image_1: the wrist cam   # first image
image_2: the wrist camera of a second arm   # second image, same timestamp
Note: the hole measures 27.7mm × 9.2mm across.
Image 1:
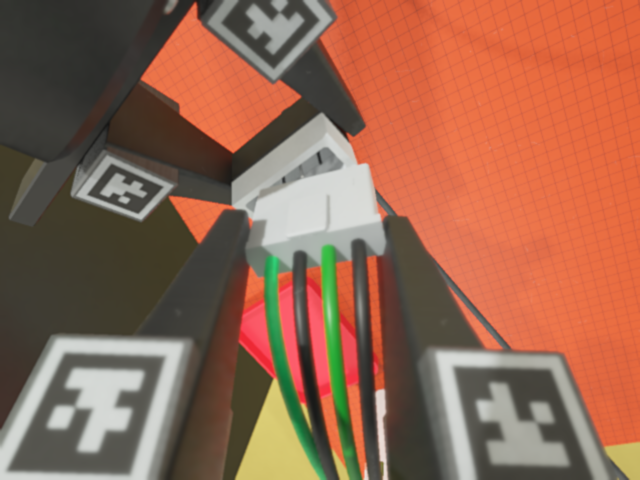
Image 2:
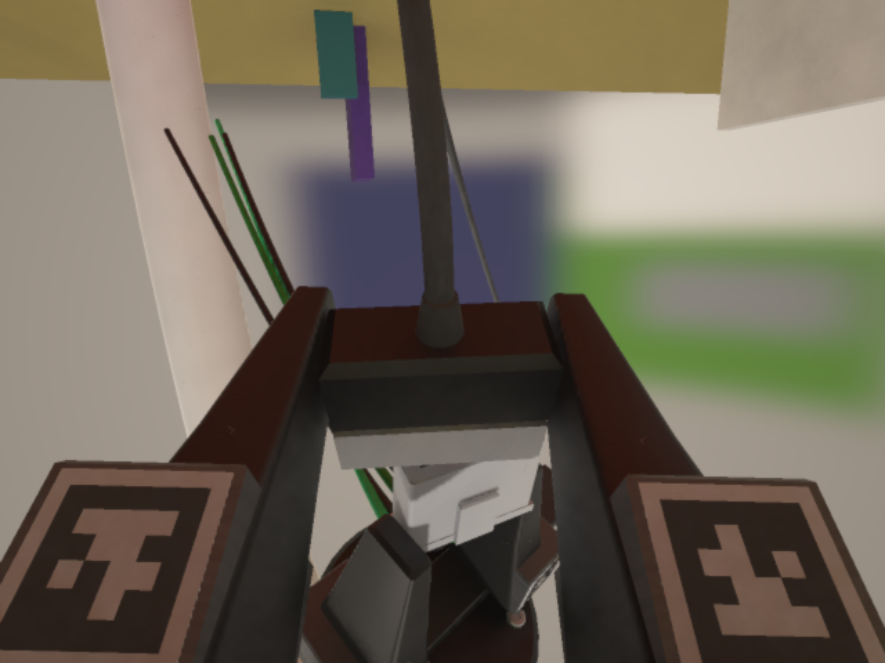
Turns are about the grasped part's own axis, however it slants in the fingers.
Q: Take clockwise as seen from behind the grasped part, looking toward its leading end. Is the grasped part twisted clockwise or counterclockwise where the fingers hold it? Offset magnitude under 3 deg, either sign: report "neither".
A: counterclockwise
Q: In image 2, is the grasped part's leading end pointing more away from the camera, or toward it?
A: toward
